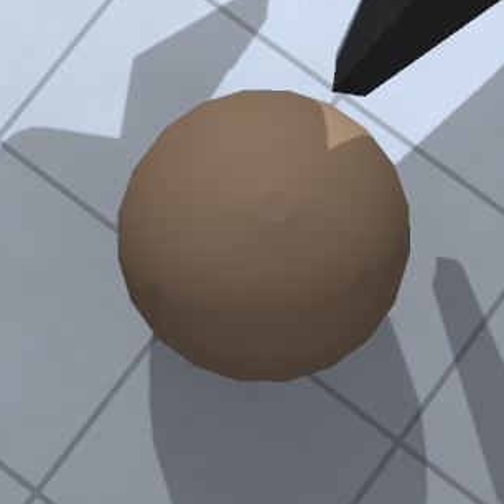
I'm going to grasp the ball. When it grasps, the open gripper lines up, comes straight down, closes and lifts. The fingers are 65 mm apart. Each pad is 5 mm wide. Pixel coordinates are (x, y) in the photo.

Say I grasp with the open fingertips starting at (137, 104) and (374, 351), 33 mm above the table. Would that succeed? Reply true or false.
true
